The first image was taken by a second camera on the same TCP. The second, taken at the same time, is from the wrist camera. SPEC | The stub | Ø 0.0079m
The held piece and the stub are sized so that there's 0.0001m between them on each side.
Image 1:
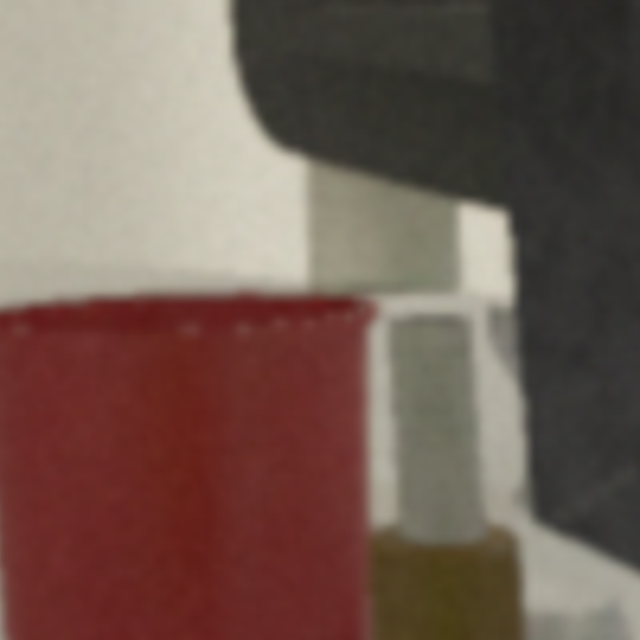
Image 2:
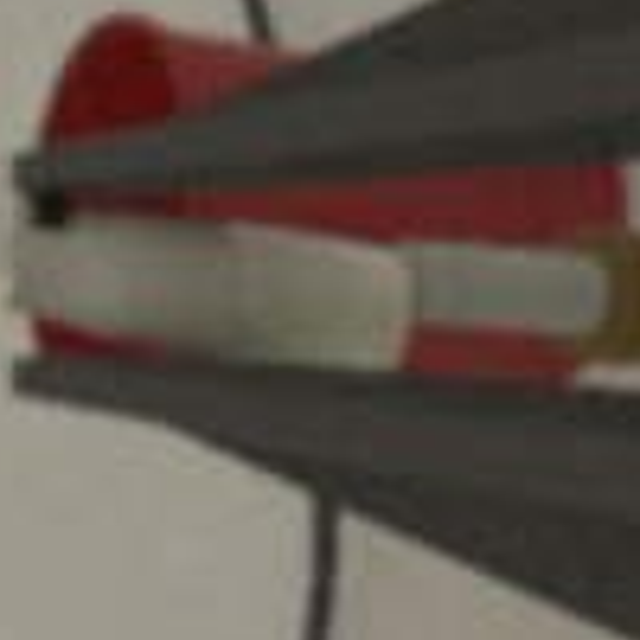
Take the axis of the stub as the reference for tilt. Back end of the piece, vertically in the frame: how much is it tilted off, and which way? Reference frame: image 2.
7°, up
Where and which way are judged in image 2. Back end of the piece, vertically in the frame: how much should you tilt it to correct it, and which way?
7°, down
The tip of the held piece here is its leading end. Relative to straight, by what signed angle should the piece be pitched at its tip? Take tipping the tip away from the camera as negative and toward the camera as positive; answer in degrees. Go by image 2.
-9°
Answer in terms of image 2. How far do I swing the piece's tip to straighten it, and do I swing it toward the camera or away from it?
9°, away from the camera
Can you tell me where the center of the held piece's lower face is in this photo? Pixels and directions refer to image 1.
(384, 289)
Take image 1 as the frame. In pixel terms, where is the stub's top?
(428, 318)
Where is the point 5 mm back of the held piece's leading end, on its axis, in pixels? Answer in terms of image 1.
(383, 235)
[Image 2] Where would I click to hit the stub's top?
(407, 281)
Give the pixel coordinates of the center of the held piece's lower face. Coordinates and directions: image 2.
(376, 323)
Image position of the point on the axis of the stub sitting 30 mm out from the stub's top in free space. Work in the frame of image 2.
(127, 259)
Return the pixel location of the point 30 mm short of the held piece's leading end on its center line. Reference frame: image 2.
(82, 266)
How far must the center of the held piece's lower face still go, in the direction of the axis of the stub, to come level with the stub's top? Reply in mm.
3.1 mm
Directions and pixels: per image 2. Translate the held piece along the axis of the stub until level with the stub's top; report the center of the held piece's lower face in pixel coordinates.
(404, 325)
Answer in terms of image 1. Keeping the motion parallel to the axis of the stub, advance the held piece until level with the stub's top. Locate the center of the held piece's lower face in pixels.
(386, 322)
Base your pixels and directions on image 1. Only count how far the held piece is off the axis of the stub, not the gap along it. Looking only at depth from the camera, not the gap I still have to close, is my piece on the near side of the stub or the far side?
It's on the near side.
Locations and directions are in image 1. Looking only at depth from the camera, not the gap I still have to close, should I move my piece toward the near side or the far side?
Toward the far side.
